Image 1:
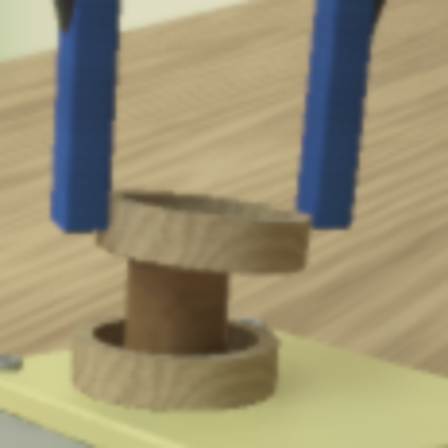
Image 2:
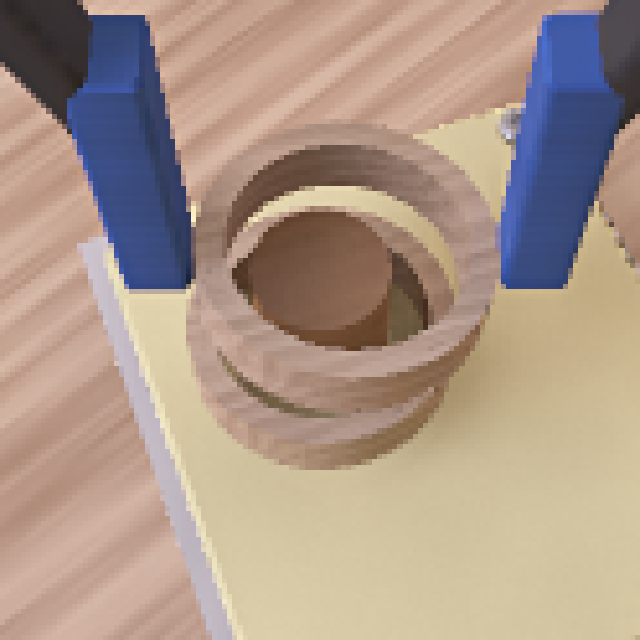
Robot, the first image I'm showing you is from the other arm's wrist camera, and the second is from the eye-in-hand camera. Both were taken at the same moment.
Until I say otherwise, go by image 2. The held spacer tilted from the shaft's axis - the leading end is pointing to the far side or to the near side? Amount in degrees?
near side, 1 deg
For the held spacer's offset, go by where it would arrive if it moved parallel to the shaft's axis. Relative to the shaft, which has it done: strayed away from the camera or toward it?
toward
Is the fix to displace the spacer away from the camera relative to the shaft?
Yes
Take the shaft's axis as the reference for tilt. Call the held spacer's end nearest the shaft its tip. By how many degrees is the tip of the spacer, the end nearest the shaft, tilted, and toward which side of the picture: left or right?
5° to the left
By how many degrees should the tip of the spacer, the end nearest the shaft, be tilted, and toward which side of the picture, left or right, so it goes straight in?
5° to the right
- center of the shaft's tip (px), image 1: (178, 262)
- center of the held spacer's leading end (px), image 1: (200, 255)
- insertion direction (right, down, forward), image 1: [-0.05, 0.96, 0.28]
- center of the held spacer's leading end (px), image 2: (342, 281)
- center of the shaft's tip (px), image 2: (320, 268)
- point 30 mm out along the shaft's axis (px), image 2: (314, 119)
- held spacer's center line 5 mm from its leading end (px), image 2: (346, 258)
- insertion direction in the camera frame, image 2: [-0.01, 0.52, 0.85]
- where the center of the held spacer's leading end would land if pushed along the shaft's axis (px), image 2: (343, 287)
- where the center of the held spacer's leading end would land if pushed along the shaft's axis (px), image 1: (200, 265)
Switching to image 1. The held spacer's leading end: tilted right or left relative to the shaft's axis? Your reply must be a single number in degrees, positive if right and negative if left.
-4
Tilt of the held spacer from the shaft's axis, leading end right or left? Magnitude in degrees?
left, 4 deg
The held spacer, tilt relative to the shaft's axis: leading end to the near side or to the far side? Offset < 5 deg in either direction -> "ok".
ok
